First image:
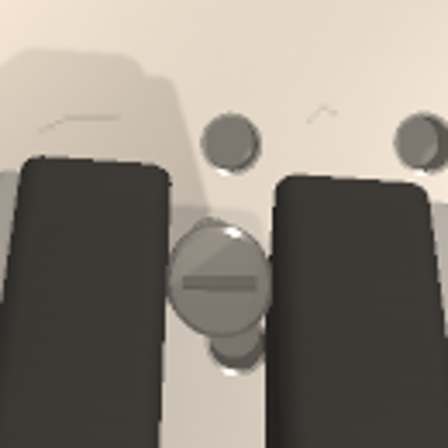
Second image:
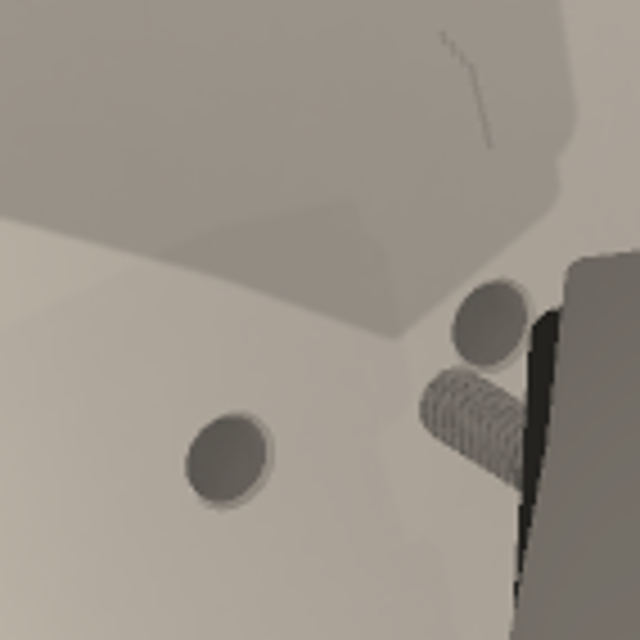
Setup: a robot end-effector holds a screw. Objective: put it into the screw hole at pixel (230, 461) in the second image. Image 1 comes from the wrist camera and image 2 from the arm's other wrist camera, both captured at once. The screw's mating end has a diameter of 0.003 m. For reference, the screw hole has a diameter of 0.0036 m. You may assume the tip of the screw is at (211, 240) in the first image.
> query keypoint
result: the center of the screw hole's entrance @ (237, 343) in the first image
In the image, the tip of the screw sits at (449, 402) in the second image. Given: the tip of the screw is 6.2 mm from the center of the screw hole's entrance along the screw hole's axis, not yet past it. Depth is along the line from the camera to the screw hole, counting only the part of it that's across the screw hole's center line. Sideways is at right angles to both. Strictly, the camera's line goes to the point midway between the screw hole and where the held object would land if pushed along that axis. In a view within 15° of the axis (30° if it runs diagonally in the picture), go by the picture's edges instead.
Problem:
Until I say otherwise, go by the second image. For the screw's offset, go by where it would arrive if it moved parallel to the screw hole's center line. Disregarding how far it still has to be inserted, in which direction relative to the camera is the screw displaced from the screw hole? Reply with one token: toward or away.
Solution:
away

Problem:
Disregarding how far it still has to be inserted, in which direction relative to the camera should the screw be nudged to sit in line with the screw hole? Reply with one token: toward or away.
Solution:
toward

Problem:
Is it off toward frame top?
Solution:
Yes

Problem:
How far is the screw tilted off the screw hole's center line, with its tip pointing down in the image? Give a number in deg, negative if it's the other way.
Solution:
-0.9

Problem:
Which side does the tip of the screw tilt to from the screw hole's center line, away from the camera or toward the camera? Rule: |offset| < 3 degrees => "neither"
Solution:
neither
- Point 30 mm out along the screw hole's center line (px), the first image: (255, 410)
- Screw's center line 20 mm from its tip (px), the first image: (218, 274)
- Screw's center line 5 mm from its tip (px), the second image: (517, 444)
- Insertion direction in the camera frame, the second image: [-0.54, -0.36, 0.76]
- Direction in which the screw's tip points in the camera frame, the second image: [-0.52, -0.37, 0.77]
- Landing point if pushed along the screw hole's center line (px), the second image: (367, 353)
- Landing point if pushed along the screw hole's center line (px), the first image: (210, 233)
